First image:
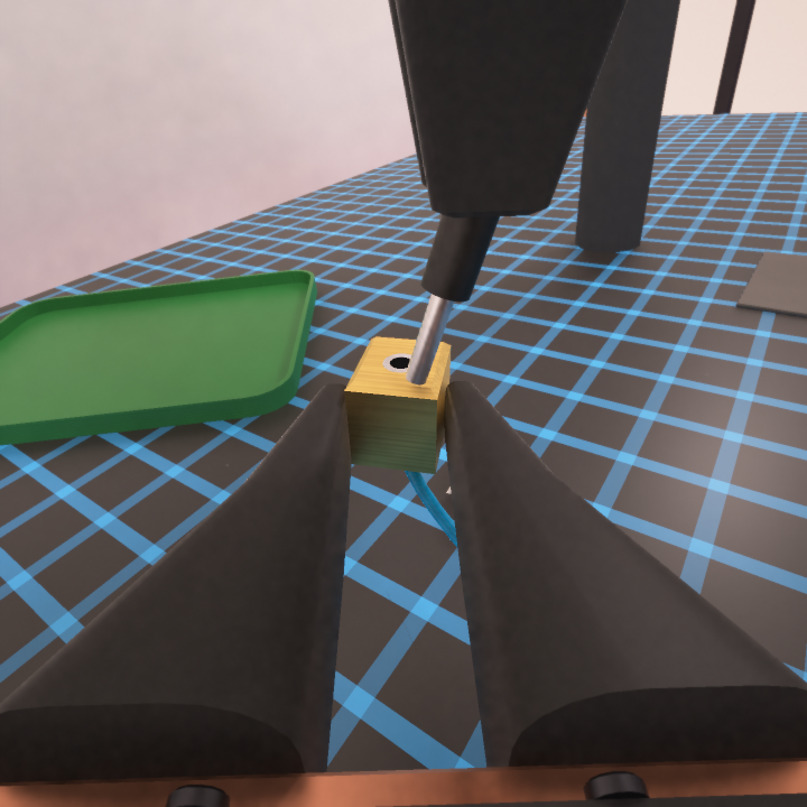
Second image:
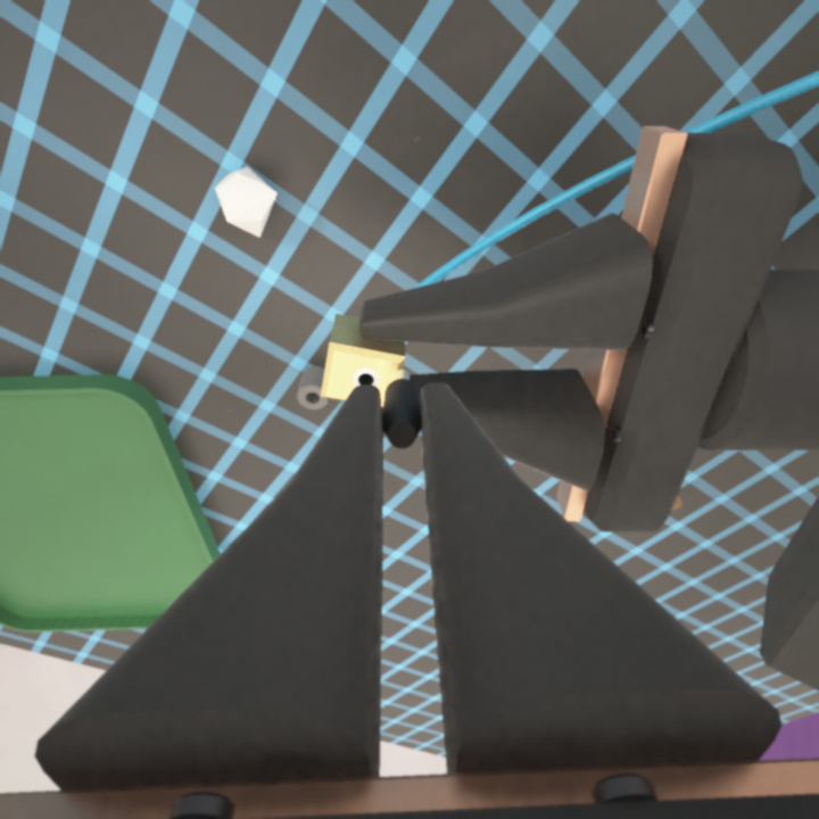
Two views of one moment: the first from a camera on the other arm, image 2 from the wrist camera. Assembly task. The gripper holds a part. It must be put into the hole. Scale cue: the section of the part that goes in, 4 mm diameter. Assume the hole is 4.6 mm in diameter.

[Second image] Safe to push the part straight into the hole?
Not yet. Tilt the part's rear end 16 deg away from the viewer, pivoting on its tip. Shift the part 9.9 mm to the left and 2.6 mm away from the viewer. Then slide it straight in.
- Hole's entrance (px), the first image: (401, 363)
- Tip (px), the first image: (414, 381)
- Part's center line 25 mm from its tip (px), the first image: (459, 248)
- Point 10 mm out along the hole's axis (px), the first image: (400, 317)
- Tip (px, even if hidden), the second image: (402, 376)
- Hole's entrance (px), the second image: (366, 379)
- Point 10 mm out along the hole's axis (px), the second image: (364, 400)
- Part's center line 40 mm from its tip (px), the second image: (401, 427)
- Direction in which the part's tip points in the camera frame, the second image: [-0.01, -0.31, 0.95]
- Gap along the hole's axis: 2.0 mm
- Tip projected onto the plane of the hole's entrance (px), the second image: (402, 372)
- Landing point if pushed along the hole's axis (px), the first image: (414, 390)
